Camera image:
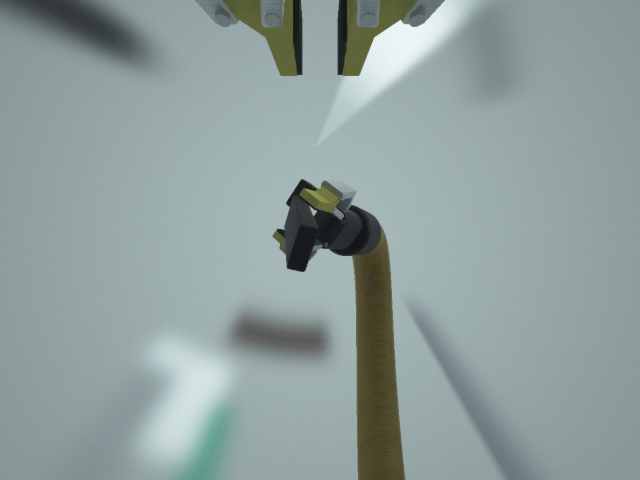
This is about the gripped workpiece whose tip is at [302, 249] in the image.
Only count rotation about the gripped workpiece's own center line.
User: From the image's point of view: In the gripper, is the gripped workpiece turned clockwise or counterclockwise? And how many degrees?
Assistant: 16° counterclockwise

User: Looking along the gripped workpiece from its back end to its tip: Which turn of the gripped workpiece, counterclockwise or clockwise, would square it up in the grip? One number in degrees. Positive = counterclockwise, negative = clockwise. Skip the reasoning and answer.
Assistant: 16
